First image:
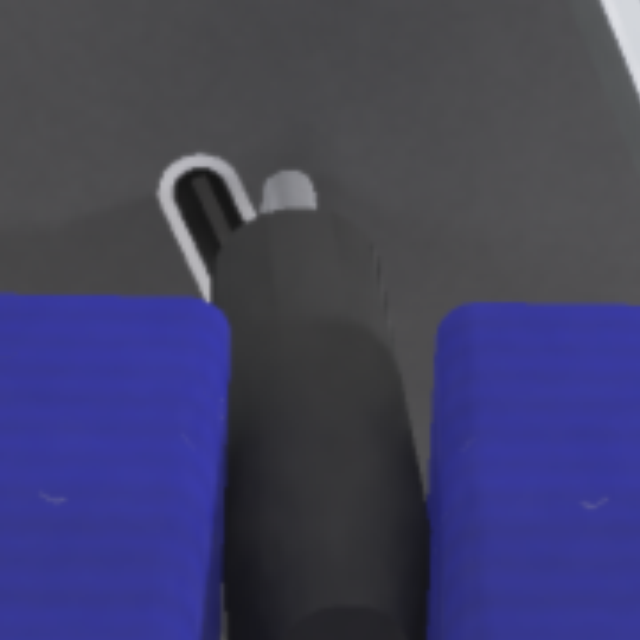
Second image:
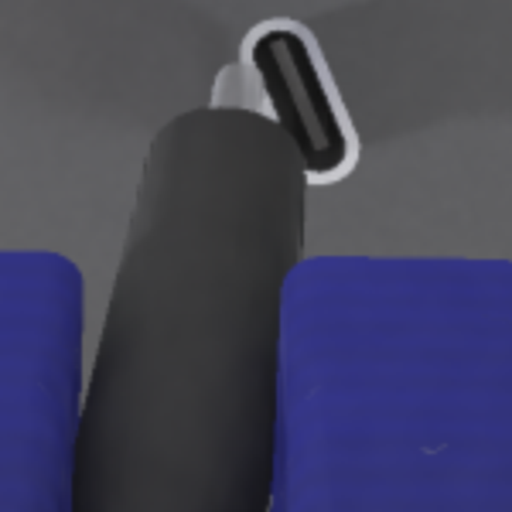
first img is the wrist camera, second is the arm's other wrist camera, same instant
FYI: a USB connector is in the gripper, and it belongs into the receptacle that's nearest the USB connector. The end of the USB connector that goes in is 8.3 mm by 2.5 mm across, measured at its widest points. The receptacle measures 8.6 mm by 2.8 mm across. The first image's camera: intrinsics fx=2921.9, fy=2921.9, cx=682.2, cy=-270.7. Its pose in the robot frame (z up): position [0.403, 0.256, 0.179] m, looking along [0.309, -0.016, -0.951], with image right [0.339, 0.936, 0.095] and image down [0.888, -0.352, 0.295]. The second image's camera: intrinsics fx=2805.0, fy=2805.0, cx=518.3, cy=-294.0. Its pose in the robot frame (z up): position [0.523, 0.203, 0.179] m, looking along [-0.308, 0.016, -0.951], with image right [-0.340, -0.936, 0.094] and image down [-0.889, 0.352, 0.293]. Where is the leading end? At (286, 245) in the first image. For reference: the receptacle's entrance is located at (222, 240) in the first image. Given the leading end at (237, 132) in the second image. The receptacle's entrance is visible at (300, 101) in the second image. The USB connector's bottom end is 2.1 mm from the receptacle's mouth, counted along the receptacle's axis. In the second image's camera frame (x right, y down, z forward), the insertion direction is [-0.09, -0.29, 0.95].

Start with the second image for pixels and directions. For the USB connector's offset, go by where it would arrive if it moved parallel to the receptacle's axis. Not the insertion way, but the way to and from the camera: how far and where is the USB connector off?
1 mm too far from the camera
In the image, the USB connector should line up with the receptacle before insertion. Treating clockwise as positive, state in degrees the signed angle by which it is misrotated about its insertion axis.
+24°
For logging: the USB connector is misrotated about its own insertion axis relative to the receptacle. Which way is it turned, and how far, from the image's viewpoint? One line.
clockwise 24 degrees
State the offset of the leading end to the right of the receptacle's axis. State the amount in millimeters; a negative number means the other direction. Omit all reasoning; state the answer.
-3
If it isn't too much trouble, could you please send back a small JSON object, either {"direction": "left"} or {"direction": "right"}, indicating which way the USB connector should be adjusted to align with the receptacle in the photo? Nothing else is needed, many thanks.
{"direction": "right"}
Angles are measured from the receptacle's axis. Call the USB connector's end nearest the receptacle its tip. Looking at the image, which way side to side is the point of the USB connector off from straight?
Right
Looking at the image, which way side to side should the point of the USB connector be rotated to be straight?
Left
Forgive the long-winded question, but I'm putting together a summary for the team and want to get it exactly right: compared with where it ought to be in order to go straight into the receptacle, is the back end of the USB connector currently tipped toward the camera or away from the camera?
Away
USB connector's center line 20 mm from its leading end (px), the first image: (311, 442)
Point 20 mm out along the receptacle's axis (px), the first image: (197, 451)
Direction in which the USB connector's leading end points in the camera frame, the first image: [-0.18, -0.26, 0.95]
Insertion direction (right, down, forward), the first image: [-0.09, -0.29, 0.95]
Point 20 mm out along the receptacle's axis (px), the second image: (308, 290)
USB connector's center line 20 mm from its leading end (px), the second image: (198, 344)
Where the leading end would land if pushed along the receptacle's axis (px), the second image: (238, 115)
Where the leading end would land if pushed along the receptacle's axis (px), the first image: (287, 226)
